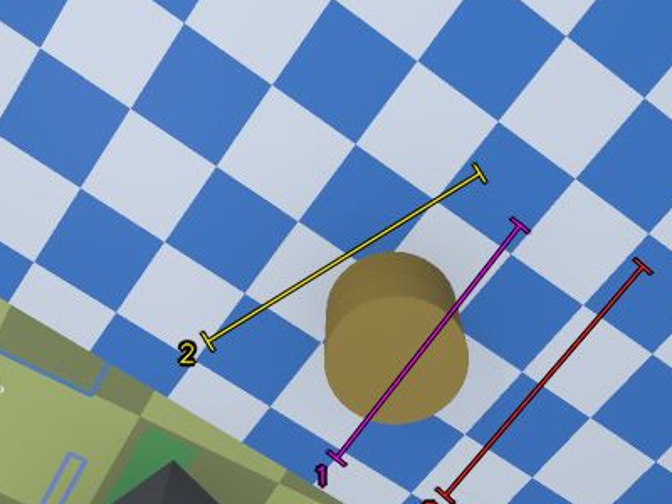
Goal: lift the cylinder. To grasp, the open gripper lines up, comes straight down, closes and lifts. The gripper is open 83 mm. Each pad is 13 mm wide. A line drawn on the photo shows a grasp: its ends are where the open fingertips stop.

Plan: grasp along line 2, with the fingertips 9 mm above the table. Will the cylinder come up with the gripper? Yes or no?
No
